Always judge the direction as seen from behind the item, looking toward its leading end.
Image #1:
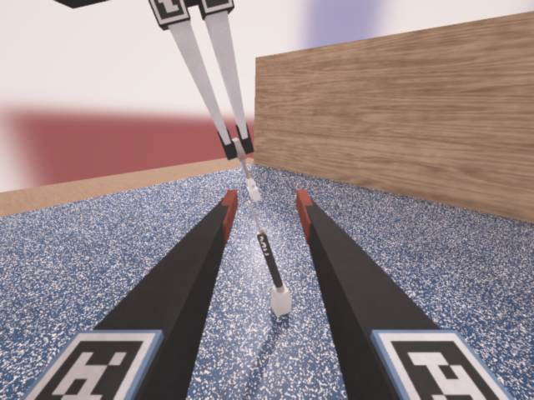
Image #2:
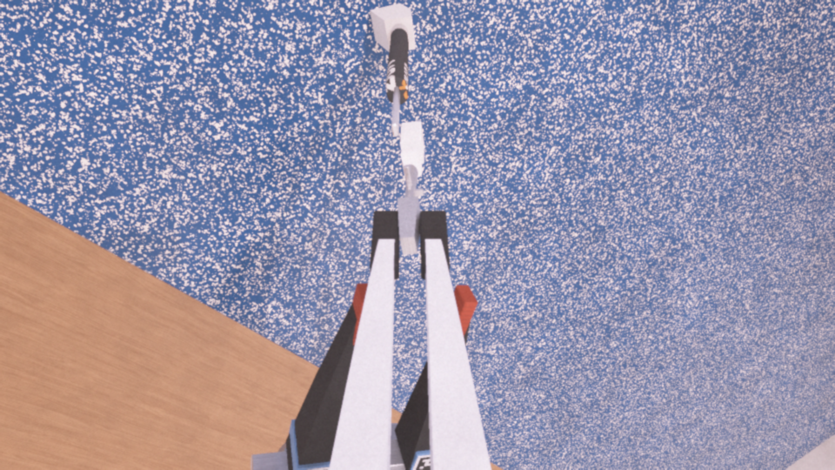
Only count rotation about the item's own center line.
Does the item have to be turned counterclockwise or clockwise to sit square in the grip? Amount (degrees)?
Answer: 7° clockwise
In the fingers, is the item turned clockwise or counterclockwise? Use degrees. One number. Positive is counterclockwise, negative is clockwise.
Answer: +7
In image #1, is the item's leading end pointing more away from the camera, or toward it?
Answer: away
